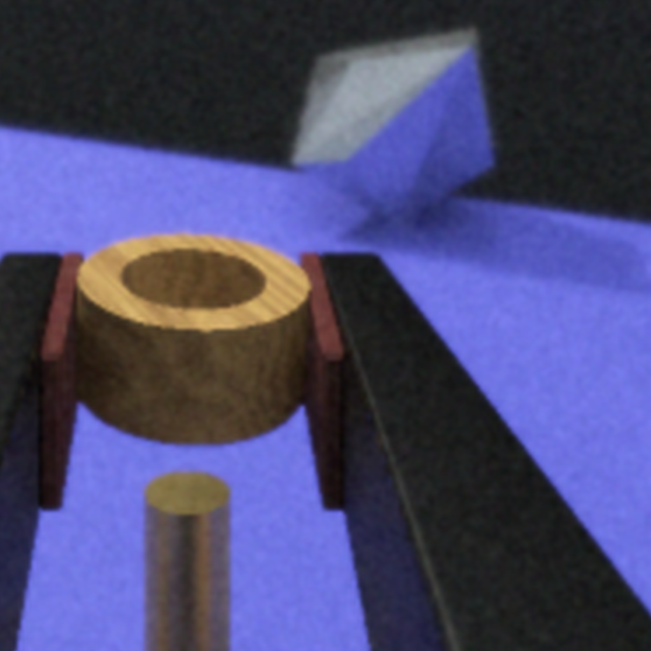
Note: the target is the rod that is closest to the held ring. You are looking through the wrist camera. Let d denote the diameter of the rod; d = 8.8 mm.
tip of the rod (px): [187, 491]
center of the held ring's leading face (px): [189, 387]
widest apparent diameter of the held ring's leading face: 231 px
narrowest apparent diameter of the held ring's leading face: 112 px
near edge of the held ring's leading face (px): [188, 448]
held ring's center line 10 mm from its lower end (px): [193, 284]
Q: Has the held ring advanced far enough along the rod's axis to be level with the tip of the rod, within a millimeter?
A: no
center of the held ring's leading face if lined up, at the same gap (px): [187, 356]
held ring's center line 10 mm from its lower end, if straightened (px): [189, 282]
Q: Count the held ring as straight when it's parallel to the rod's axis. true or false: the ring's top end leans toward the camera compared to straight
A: true
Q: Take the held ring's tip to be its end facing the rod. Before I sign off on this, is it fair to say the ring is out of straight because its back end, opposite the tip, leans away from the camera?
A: No
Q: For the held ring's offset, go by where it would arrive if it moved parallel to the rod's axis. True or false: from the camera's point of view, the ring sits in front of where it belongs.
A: True
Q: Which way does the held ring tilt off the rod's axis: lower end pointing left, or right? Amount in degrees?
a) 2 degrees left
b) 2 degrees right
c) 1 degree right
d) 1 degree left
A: a
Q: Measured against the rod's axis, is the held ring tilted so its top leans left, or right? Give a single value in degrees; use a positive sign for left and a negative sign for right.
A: -2
